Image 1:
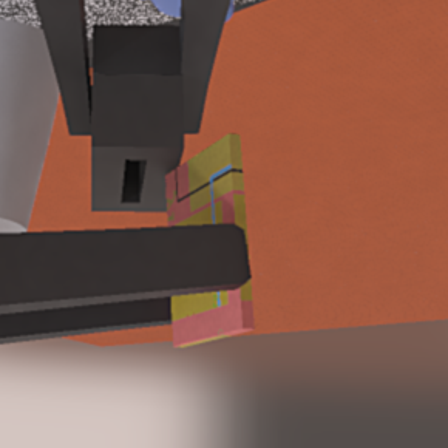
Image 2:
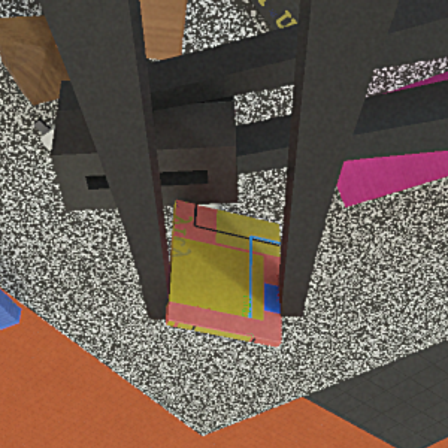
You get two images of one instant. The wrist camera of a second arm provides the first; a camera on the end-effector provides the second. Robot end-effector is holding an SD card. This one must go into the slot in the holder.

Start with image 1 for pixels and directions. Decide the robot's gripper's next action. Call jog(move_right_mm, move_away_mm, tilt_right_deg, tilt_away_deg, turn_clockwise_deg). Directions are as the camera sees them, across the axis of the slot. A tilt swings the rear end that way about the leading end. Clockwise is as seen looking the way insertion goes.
jog(-12.4, 15.5, -2, -2, -21)
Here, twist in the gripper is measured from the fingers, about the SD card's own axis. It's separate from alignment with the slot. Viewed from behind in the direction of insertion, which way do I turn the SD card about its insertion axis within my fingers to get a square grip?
Anticlockwise
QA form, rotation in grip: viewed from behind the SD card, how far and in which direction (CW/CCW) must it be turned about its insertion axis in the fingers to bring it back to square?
18.9° CCW
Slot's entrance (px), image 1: [133, 183]
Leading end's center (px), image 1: [200, 155]
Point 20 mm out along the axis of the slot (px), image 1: [133, 284]
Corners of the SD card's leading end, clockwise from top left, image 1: [165, 174], [228, 132], [240, 133], [175, 175]
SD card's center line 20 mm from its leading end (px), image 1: [206, 267]
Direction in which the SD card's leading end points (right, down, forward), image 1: [-0.03, -0.96, 0.29]
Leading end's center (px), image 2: [227, 214]
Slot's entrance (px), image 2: [147, 179]
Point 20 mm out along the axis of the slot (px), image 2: [143, 251]
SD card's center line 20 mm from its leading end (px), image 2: [225, 286]
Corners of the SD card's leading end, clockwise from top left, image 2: [176, 199], [279, 223], [276, 229], [173, 205]
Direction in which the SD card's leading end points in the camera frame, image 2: [0.03, -0.85, 0.53]
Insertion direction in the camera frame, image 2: [0.00, -0.83, 0.56]
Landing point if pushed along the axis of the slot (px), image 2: [227, 212]
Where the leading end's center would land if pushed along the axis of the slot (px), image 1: [200, 153]
